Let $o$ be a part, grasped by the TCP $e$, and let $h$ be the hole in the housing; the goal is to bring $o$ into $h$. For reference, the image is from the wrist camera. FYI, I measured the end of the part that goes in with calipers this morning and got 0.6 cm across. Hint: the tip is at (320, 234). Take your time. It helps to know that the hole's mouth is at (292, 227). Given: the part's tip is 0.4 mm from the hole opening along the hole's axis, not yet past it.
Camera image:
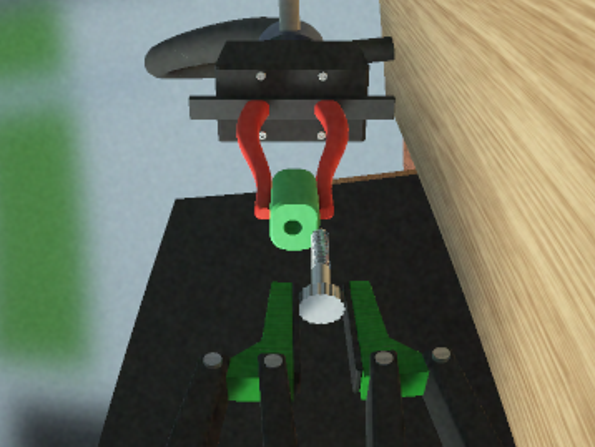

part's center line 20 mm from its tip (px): (320, 274)
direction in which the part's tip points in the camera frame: [0.04, -0.43, 0.90]
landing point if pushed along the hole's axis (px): (320, 233)
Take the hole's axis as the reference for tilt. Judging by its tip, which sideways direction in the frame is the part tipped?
Right
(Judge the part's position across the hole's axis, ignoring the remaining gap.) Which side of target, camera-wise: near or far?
Far.
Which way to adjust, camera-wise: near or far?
Near.
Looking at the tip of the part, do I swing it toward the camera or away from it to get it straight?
Away
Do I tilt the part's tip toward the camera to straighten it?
No.
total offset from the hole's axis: 10 mm
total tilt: 5°
